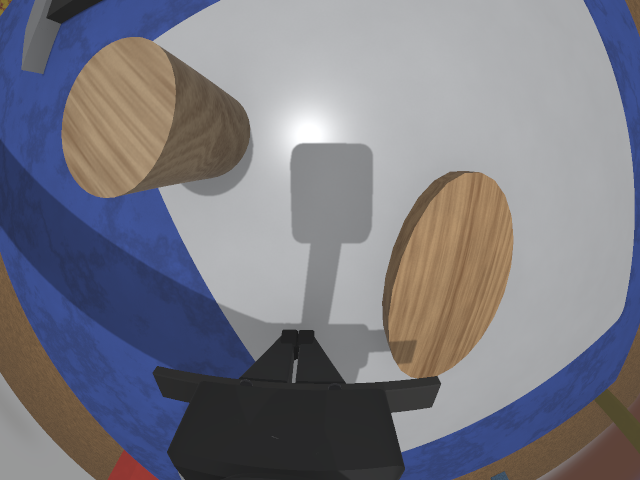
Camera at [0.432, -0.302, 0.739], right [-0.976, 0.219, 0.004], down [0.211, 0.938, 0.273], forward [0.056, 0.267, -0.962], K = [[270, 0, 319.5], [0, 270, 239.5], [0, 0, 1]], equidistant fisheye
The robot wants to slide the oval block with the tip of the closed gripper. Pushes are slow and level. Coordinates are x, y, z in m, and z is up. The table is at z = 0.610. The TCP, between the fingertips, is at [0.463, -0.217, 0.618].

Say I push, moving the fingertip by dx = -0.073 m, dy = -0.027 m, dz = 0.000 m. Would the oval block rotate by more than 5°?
Yes.
